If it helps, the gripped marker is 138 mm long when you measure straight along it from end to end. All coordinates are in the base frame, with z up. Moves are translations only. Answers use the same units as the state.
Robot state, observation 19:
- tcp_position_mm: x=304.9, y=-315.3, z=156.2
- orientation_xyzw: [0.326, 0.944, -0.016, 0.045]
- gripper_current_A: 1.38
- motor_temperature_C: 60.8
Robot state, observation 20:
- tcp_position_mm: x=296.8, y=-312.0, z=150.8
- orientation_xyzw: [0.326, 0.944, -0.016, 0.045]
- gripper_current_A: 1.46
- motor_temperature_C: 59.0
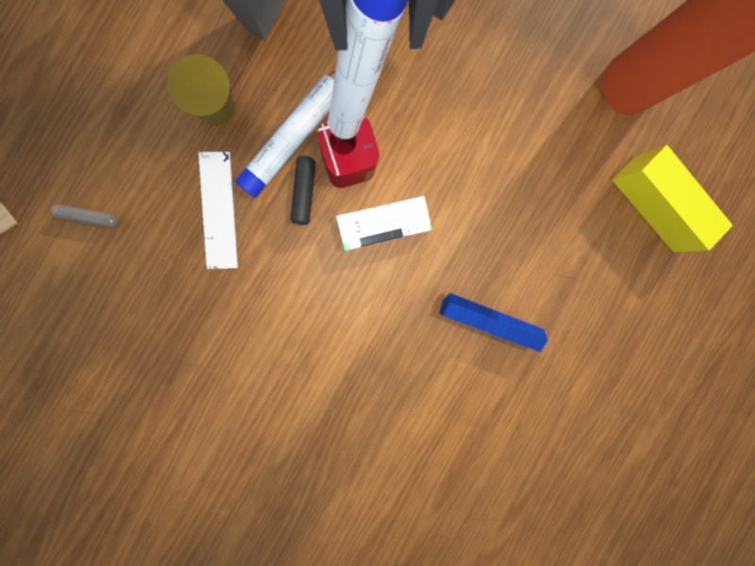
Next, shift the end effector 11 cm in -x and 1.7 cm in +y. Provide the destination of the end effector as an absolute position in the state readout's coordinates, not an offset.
x=186.8, y=-295.0, z=150.8

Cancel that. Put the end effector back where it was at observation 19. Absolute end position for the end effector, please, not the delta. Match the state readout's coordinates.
x=304.9, y=-315.3, z=156.2
